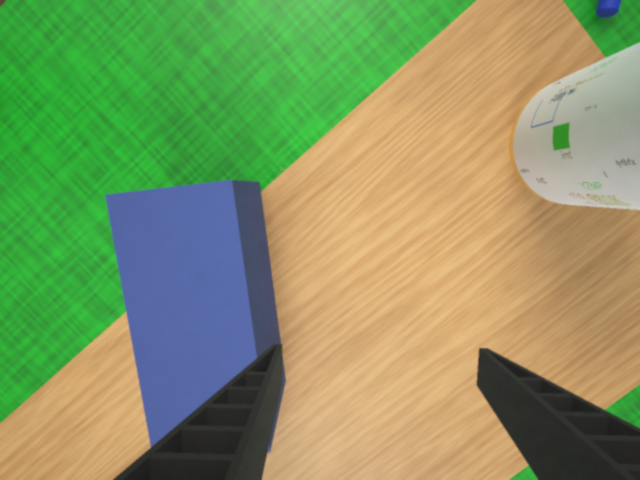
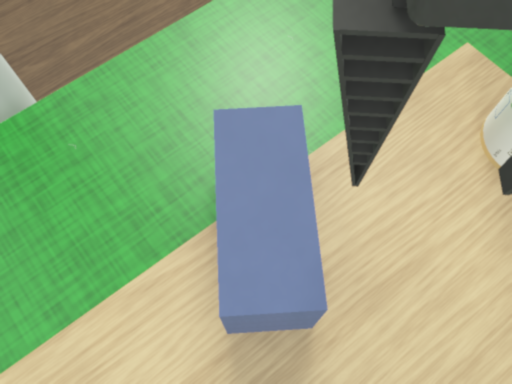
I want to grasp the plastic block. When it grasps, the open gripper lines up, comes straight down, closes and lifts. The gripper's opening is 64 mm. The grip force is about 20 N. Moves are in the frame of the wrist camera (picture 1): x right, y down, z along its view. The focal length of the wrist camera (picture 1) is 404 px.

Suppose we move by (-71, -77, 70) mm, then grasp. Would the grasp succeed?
No.
